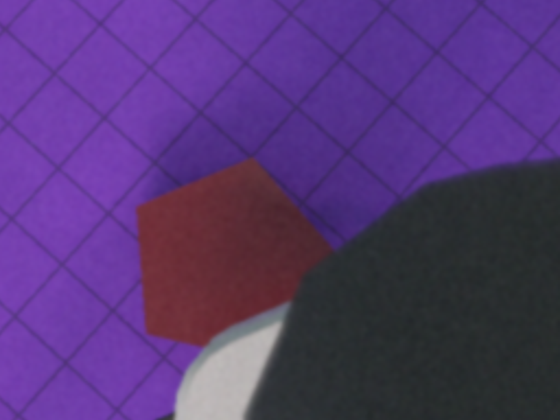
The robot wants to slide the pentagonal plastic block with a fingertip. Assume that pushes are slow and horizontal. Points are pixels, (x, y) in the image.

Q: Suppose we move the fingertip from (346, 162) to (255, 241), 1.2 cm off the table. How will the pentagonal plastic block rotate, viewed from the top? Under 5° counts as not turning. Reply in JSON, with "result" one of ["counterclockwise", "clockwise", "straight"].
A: {"result": "straight"}
